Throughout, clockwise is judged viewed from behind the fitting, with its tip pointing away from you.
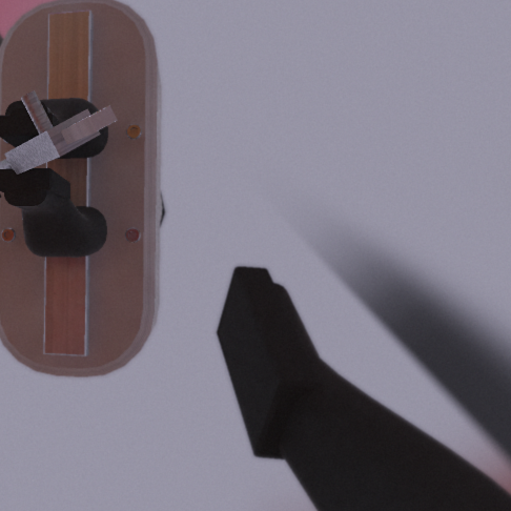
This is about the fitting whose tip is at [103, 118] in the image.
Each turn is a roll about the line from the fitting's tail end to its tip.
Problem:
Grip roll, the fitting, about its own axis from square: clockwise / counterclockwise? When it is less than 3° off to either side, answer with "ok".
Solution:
clockwise
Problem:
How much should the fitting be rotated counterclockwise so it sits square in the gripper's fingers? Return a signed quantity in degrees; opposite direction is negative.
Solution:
30
